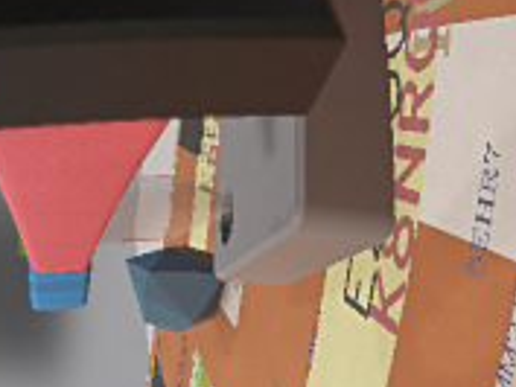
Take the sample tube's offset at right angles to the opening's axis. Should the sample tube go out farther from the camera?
Yes
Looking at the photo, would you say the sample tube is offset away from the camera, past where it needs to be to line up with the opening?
No
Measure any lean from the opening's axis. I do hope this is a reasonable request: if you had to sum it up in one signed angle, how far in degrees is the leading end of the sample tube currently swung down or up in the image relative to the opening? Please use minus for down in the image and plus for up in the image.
+9°
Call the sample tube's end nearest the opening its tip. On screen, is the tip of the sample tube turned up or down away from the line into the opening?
up
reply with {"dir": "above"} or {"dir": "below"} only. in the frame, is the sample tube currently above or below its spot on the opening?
{"dir": "above"}
